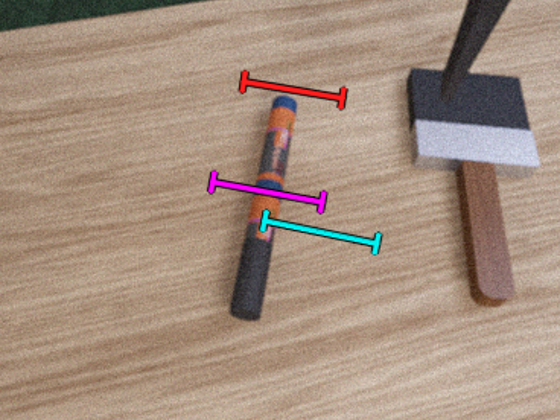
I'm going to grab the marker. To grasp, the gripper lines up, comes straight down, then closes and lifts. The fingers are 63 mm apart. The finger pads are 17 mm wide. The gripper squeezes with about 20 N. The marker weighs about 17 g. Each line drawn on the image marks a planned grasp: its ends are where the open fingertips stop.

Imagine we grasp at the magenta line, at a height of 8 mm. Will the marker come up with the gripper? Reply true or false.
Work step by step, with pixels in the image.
Open fingertips: [212, 182] and [322, 202]
Way in: clear.
The fingers overlap it by 9 mm from their tips.
Width at the pads: 15 mm
Once gripped, the pads press on it head-on.
Weight: about 17 g
Center of mass: [266, 198], 4 mm horizontally from the middle of where it's gripped
The pads can hold that.
Answer: true
